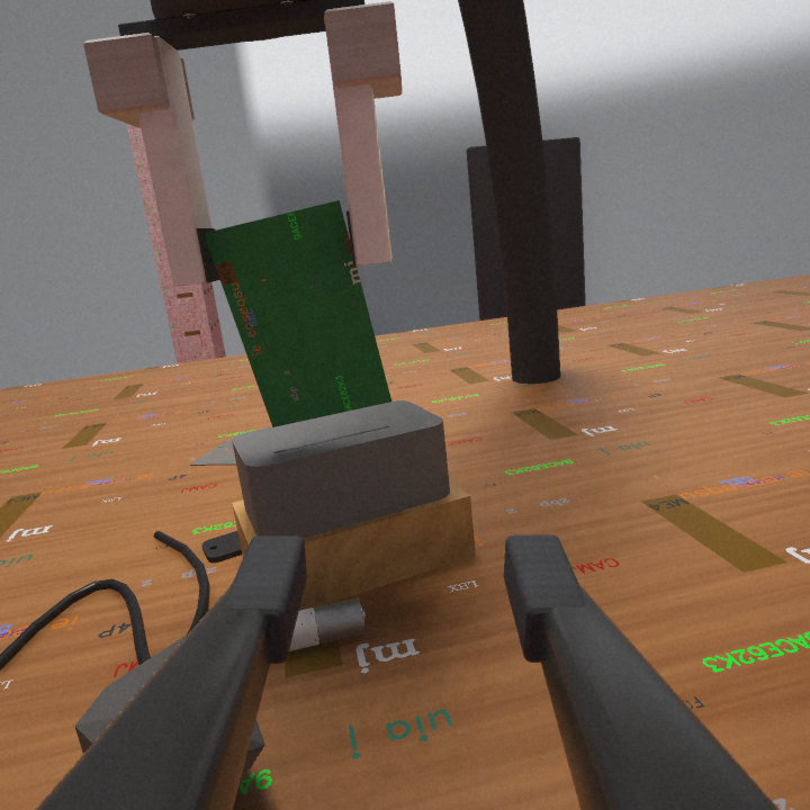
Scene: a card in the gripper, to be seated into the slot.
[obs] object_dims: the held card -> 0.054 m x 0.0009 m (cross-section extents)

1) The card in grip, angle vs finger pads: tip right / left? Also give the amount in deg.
Right, 7 degrees

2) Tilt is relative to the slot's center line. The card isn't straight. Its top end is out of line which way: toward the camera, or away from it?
toward

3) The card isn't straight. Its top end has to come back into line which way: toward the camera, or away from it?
away

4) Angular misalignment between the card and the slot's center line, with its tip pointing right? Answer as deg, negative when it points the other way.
8

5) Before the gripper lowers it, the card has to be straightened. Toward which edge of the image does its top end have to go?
Right

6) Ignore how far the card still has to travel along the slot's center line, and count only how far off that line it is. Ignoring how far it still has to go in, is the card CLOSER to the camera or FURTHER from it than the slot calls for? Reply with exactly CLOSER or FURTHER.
CLOSER

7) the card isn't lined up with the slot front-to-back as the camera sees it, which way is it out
forward, toward the camera

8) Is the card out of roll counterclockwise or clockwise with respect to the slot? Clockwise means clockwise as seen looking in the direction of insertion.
Clockwise

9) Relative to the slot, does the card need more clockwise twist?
No.
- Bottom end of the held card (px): (332, 414)
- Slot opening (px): (332, 439)
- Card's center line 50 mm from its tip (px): (298, 306)
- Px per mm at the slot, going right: 2.2
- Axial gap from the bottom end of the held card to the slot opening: 13.4 mm
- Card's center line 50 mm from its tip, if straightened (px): (315, 300)
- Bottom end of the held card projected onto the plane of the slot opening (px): (336, 443)
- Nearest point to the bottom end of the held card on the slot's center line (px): (328, 411)
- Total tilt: 11 degrees
